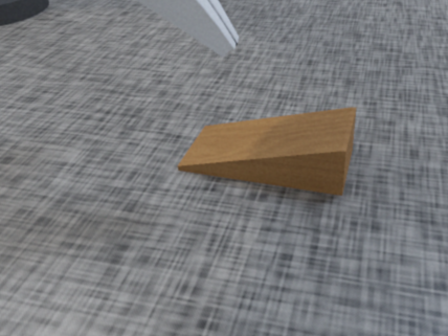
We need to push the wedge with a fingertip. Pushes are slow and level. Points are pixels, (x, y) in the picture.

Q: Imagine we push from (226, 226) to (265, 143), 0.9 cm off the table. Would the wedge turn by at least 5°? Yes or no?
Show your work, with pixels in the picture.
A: In the picture, it goes mostly up.
The center of mass is at (287, 148).
The push's line passes left of the center of mass.
Pushing up, left of the center of mass, turns it clockwise.
Answer: Yes
